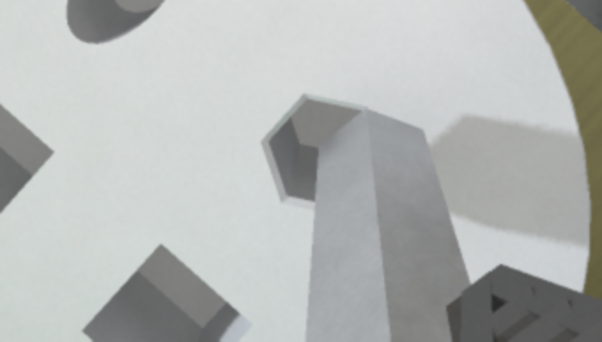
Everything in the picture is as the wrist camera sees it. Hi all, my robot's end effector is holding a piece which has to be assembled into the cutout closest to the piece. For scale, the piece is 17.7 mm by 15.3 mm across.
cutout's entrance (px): [325, 155]
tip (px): [376, 167]
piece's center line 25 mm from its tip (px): [382, 222]
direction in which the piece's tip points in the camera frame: [0.02, -0.05, 1.00]
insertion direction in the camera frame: [0.06, -0.08, 1.00]
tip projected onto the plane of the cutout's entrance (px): [376, 150]
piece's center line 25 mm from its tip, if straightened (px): [375, 227]
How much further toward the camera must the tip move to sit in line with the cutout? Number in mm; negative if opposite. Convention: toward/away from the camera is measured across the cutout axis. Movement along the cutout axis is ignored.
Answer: -1.6
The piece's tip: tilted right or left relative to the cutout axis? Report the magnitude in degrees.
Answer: 1.8 deg left
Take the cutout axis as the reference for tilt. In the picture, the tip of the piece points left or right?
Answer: left
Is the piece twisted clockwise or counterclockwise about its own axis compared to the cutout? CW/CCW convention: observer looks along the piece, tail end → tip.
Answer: clockwise
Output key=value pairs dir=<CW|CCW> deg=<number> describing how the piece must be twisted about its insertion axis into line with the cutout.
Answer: dir=CCW deg=8.8
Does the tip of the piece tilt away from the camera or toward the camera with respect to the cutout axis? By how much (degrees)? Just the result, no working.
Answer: 1.7 deg away
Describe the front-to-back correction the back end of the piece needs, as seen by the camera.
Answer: Leaning away from the camera
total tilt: 2.5 deg
